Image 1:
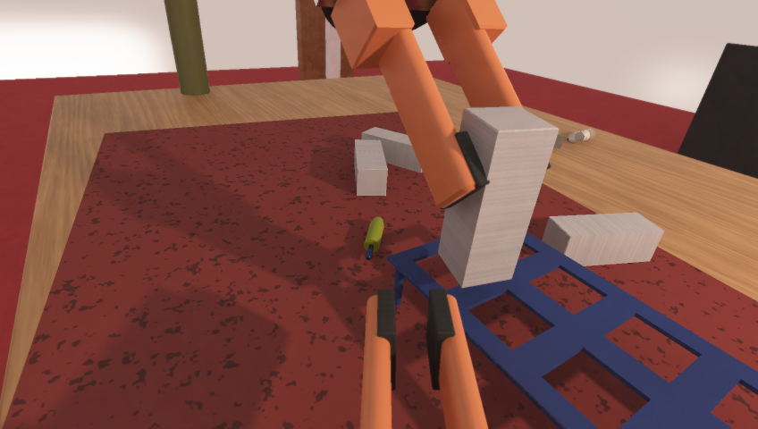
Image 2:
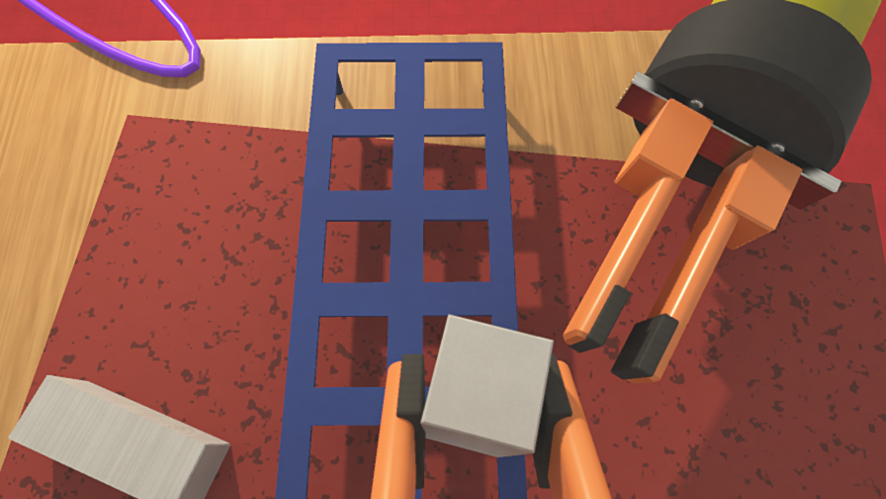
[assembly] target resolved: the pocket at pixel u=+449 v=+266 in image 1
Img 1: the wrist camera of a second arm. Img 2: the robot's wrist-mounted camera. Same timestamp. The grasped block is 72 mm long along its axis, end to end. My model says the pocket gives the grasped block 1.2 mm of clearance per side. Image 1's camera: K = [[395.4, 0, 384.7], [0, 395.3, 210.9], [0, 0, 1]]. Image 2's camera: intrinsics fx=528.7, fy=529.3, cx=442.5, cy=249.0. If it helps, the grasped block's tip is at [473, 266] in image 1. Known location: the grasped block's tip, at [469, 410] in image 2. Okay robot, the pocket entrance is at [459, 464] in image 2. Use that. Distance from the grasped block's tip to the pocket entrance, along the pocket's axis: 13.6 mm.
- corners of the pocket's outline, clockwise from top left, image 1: [412, 259], [451, 246], [487, 273], [446, 290]
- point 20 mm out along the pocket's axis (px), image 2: [461, 467]
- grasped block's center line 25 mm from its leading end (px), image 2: [474, 402]
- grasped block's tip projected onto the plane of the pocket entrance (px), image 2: [468, 412]
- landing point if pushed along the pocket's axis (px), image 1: [468, 288]
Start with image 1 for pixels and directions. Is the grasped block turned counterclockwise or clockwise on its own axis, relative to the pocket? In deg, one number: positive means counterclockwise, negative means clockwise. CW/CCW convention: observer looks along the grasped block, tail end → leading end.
-15
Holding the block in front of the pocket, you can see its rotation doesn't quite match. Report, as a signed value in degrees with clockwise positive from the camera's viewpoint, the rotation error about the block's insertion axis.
+15 degrees
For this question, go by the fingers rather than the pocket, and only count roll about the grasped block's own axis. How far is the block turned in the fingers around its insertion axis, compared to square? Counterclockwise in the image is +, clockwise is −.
-15°
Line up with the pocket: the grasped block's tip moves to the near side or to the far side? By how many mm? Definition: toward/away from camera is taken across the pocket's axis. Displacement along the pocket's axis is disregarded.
far side, 14.6 mm
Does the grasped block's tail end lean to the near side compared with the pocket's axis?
yes
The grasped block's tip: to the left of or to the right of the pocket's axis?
right
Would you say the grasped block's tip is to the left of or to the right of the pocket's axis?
right
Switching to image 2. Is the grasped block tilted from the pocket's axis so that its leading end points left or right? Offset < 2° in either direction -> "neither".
neither
